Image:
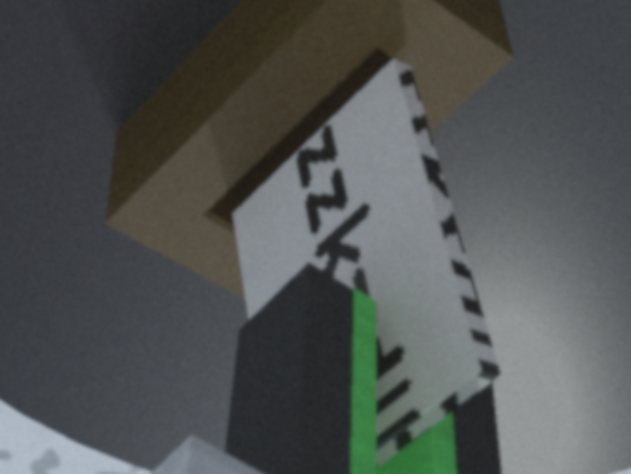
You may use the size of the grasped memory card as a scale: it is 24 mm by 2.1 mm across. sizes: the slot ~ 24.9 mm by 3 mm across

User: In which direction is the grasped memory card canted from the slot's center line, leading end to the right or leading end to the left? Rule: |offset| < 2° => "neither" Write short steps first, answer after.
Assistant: Leading end at (317, 141)
30 mm back along its center line: (380, 430)
If it were straight, that would be at (332, 400)
The difference has a component of 46.8 px to the right
At about 13.11 px/mm, that's 46.8 / 13.11 = 3.6 mm
Its rear end leans asin(3.6 / 30) = 7° that way, so its leading end points to the left
Answer: Left

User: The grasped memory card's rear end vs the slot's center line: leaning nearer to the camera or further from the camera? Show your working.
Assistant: If it were straight, the grasped memory card would be seen about 40° from end-on
It's seen about 49° from end-on
Its rear end leans 49 - 40 = 9° further from the camera, so its leading end points nearer to the camera
Answer: Further

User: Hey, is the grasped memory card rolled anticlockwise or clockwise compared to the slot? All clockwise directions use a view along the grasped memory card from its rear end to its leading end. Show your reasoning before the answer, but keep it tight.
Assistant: Across its leading end, its midline runs from (241, 215) to (401, 61)
Matched to the slot, that would run from (237, 214) to (405, 62)
So it's rolled about 2° anticlockwise
Answer: Anticlockwise

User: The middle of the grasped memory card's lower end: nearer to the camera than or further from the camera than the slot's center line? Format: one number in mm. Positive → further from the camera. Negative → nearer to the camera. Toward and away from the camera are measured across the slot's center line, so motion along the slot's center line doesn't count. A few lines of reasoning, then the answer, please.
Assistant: Leading end at (317, 141), slot at (301, 143)
Gap along the axis ≈ 0.8 mm
Pushed straight in, it lands at (317, 136)
Its miss has a component of 6.6 px nearer to the camera
Scale that way ≈ 8.24 px/mm
Offset = 6.6 / 8.24 = 0.8 mm
Answer: -0.8
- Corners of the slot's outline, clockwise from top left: (207, 214), (377, 51), (402, 67), (232, 228)
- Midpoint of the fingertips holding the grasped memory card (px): (366, 346)
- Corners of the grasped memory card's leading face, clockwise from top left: (232, 212), (392, 57), (410, 65), (249, 218)
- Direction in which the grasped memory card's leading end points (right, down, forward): [-0.16, -0.70, 0.69]
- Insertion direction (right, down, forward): [-0.04, -0.60, 0.80]
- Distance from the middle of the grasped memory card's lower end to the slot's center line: 1.7 mm
